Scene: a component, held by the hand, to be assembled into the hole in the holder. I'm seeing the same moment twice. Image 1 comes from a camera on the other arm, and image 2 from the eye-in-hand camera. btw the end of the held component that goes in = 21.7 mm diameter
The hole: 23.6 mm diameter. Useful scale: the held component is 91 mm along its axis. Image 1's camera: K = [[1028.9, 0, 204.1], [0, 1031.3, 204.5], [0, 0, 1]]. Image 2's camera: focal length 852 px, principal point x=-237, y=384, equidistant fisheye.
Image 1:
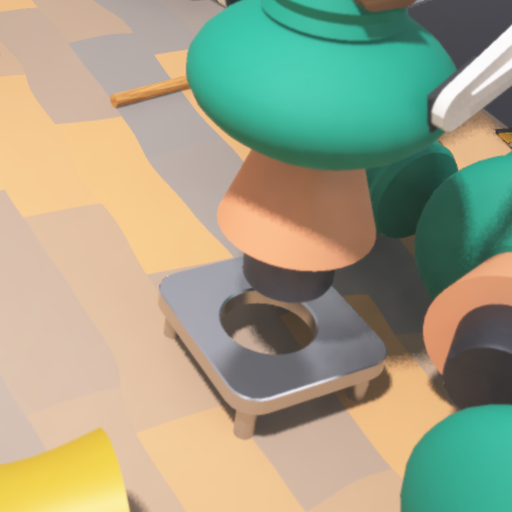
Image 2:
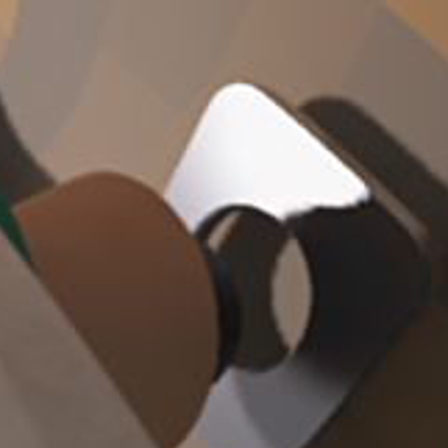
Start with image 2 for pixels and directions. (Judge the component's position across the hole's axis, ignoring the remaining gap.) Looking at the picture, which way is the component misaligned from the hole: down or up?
Down

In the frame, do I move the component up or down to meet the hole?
up
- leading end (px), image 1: x=287, y=275
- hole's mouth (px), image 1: x=268, y=319
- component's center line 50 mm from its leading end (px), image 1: x=320, y=86
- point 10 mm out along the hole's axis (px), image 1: x=274, y=288
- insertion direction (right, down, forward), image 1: [-0.11, 0.82, 0.56]
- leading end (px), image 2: x=181, y=313
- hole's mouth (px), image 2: x=241, y=289
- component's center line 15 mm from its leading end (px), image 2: x=103, y=322
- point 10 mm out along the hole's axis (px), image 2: x=199, y=294
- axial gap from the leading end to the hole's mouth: 14.5 mm
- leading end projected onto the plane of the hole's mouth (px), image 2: x=244, y=304
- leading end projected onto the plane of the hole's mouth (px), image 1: x=278, y=321
